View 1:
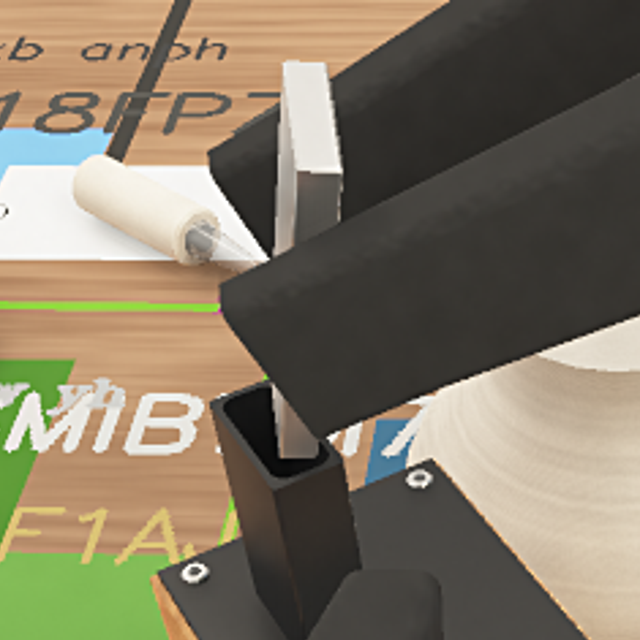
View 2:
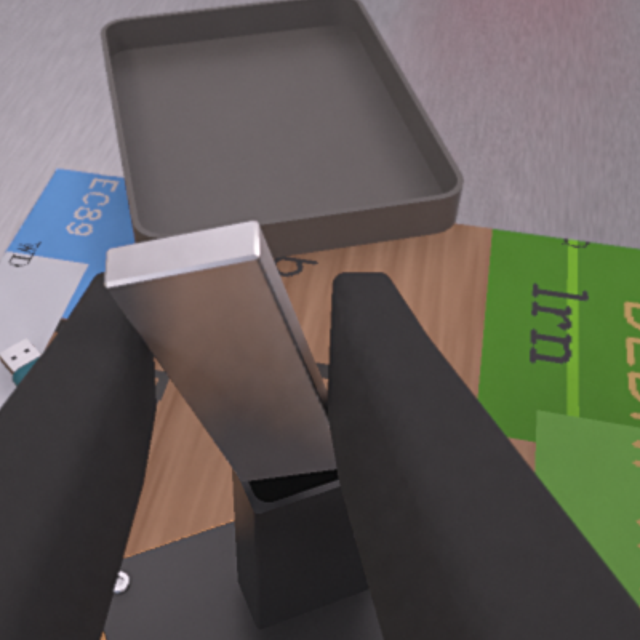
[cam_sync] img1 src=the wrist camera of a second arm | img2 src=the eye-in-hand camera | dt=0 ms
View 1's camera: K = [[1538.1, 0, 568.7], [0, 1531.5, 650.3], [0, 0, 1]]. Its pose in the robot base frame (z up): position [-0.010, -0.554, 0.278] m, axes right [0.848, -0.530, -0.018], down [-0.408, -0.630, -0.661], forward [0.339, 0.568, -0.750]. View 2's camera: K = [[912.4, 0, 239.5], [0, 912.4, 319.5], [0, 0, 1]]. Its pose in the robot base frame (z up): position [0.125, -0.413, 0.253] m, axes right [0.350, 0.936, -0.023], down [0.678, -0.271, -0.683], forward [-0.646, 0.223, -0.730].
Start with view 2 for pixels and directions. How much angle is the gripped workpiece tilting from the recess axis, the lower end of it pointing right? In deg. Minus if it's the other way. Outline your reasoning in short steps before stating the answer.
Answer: Lower end at x=293, y=460
50 mm back along its center line: x=200, y=289
If it were straight, that would be at x=301, y=226
The difference has a component of 96.1 px left
At about 8.31 px/mm, that's 96.1 / 8.31 = 11.6 mm
Its upper end leans asin(11.6 / 50) = 13° that way, so its lower end points right
Answer: 13
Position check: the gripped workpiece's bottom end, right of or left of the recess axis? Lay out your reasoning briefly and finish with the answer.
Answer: Lower end at x=293, y=460, recess at x=310, y=463
Gap along the axis ≈ 5.8 mm
Pushed straight in, it lands at x=293, y=480
Its miss has a component of 16.4 px left
Scale that way ≈ 5.97 px/mm
Offset = 16.4 / 5.97 = 2.7 mm
Answer: Left
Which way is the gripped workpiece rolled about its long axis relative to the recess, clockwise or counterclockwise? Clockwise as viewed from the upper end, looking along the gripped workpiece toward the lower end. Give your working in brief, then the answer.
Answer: Across its lower end, its midline runs from x=242, y=467 to x=346, y=452
Matched to the recess, that would run from x=246, y=483 to x=341, y=436
So it's rolled about 21° clockwise
Answer: Clockwise
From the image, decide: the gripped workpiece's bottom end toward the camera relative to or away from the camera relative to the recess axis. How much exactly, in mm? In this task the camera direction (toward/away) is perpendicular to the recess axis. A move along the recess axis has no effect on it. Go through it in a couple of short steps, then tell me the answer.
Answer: View 2: lower end at x=293, y=460, recess at x=310, y=463
View 1: lower end at x=292, y=410, recess at x=275, y=430
Let g be the gap along the axis, d the offset away from view 2's camera, and s the offset to the right in view 2
s ≈ -2.7 mm
In view 2 it looks 0.3 mm out along the axis: 0.56 g + 0.83 d + 0.01 s = 0.3
In view 1 it looks 2.5 mm out along the axis: 0.77 g + 0.09 d + 0.63 s = 2.5
Solving: g = 5.9 mm, d = -3.6 mm
Answer: Toward, 3.6 mm
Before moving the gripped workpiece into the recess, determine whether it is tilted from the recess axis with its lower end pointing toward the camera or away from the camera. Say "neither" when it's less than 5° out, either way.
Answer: Away
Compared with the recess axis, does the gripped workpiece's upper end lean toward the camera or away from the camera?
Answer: Toward
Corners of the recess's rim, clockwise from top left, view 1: x=217, y=403, x=273, y=381, x=335, y=459, x=276, y=483
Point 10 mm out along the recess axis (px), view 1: x=264, y=379
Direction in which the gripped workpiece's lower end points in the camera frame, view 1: [-0.19, 0.48, 0.86]
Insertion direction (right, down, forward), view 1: [0.02, 0.66, 0.75]
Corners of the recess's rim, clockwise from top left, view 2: x=238, y=461, x=357, y=422, x=382, y=465, x=259, y=506
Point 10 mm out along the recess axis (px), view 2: x=312, y=427
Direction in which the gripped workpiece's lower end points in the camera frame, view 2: [0.27, 0.53, 0.81]
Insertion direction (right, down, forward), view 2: [0.02, 0.68, 0.73]
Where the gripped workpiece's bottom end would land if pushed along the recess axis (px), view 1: x=298, y=440
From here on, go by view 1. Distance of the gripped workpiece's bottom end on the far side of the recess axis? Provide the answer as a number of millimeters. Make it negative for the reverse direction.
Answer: -3.2
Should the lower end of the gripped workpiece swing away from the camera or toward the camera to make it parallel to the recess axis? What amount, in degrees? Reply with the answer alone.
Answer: Toward, 15°
